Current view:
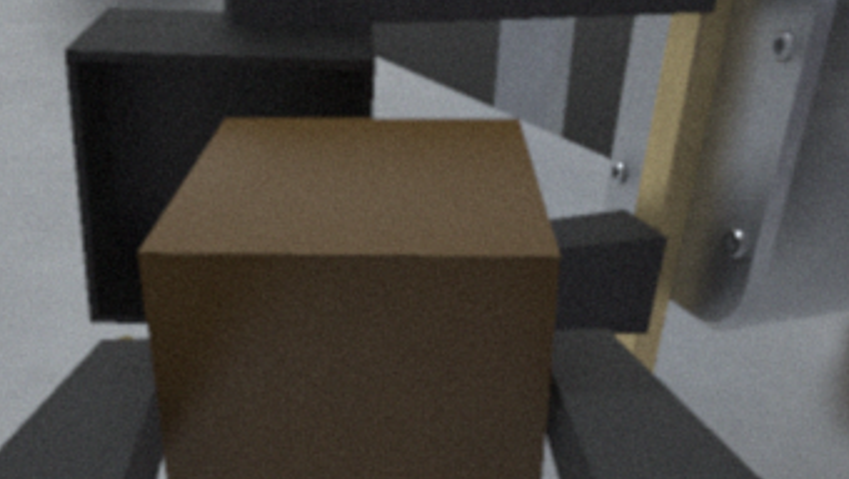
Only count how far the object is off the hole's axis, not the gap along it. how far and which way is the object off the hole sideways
20.3 mm right

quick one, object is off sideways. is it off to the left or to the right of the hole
to the right

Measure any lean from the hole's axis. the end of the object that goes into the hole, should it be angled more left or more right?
left

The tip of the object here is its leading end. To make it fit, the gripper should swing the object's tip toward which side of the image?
Left

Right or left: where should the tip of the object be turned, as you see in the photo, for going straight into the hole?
left

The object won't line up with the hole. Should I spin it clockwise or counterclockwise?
Spin it 3° clockwise.
